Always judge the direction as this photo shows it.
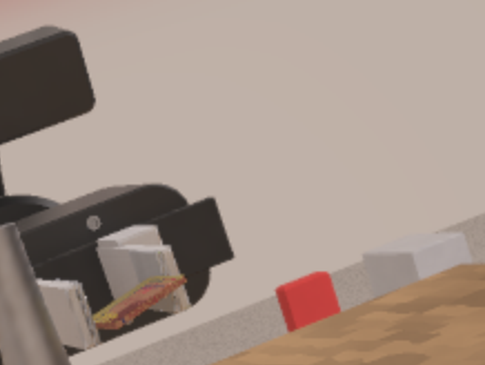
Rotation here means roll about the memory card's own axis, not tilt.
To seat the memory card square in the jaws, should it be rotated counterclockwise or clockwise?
Clockwise

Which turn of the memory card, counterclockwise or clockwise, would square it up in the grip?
Clockwise
